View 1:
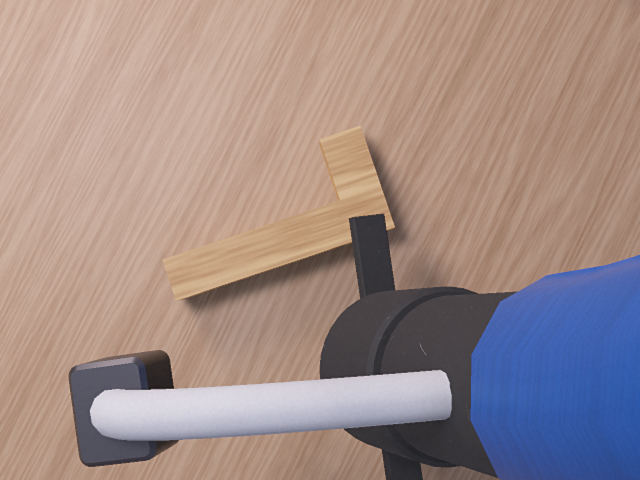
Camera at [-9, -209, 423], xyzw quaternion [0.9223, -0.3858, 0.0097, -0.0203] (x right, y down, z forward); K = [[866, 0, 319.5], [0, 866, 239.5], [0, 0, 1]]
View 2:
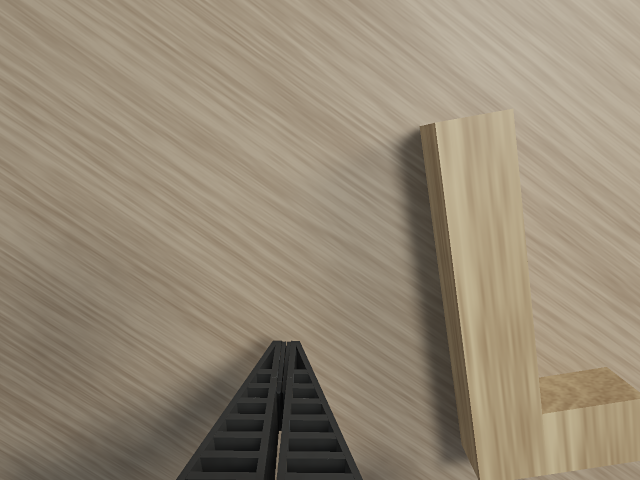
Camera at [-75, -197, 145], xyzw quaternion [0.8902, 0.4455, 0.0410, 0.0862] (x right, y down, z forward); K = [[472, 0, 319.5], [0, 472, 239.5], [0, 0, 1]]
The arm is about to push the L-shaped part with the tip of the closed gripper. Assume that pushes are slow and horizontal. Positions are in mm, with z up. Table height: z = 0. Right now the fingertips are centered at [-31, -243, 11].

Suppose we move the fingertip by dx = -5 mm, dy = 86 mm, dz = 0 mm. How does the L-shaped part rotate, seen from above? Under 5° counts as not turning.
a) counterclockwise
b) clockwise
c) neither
b

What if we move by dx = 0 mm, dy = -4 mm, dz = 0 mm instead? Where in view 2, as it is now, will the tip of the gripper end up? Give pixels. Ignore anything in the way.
[276, 367]

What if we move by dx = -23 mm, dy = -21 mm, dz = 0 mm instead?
[186, 341]

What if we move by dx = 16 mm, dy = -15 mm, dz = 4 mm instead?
[279, 432]
